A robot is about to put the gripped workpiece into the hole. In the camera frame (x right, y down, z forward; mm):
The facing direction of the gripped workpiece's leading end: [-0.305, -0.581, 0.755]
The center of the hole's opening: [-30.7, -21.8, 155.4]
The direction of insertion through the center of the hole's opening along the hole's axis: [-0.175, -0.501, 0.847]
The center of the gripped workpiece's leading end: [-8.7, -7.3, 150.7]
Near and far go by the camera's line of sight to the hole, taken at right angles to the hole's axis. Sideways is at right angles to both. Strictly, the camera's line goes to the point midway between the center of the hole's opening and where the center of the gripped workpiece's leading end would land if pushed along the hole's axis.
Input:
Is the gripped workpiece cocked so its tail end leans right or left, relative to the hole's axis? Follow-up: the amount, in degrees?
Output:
Right, 7 degrees
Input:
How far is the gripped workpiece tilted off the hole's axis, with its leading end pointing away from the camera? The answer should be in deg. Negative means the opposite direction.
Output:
-7
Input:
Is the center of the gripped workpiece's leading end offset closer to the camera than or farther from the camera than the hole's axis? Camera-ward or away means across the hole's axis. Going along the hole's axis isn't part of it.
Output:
Farther
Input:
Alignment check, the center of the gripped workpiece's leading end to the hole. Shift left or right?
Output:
Left
